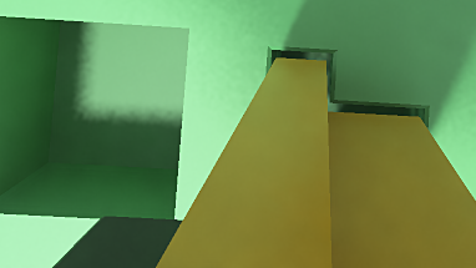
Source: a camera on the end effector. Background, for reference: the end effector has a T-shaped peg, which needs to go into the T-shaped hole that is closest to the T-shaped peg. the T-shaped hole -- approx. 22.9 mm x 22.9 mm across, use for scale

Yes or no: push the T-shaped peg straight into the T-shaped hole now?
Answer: Yes. It's lined up and straight, so guide it straight in.
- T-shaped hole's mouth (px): [345, 134]
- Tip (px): [344, 134]
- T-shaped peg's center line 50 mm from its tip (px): [360, 257]
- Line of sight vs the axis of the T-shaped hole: 12°
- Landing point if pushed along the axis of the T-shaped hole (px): [344, 134]
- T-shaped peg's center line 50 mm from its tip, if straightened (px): [357, 261]
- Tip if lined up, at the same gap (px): [345, 134]
